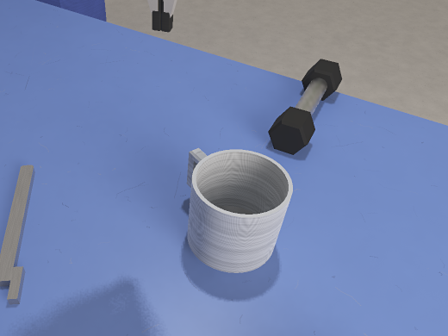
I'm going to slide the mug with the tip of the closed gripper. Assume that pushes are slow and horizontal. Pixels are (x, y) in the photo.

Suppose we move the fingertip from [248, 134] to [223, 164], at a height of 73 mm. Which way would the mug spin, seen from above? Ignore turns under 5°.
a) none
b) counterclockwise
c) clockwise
b
